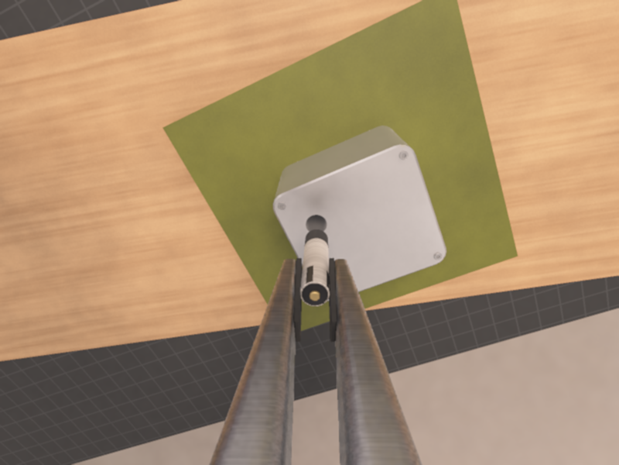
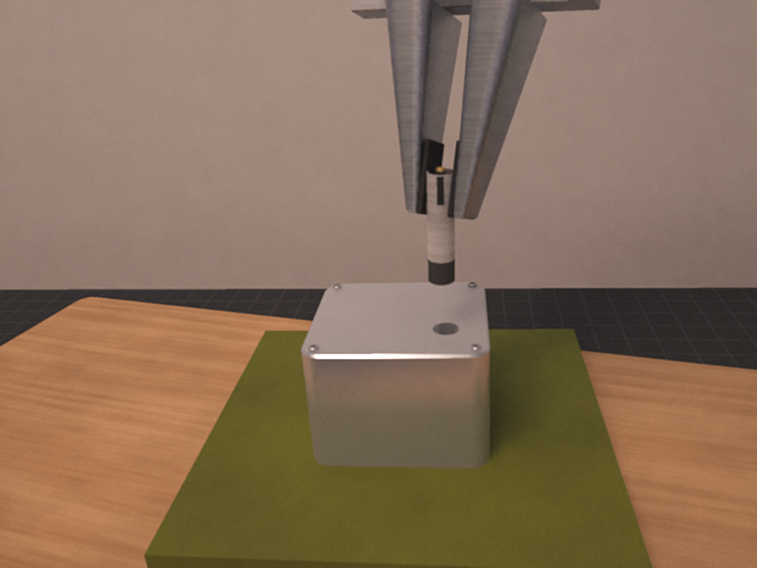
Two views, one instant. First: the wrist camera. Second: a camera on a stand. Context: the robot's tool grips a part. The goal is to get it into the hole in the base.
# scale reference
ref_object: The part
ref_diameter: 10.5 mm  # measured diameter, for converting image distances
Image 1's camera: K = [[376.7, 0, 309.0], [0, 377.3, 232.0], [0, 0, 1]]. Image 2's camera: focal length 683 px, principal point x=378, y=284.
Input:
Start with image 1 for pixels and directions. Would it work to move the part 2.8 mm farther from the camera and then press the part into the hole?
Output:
Yes. It's already straight, so go ahead.
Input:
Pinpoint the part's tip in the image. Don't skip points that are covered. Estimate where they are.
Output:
x=316, y=239
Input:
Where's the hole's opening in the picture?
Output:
x=316, y=224
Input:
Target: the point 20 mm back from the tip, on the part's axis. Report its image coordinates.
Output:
x=315, y=260
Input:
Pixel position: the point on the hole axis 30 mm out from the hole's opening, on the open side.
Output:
x=316, y=252
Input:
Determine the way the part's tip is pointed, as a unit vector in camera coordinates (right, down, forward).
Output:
[0.03, -0.43, 0.90]
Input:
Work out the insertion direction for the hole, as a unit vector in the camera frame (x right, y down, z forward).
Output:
[0.01, -0.43, 0.90]
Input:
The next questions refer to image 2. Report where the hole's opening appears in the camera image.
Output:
x=446, y=328
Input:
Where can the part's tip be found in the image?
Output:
x=441, y=280
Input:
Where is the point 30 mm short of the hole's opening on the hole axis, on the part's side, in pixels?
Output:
x=444, y=261
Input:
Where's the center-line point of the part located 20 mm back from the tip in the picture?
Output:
x=441, y=232
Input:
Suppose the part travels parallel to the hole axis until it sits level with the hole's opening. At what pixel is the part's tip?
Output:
x=442, y=331
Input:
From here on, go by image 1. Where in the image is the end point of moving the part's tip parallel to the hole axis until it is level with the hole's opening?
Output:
x=316, y=219
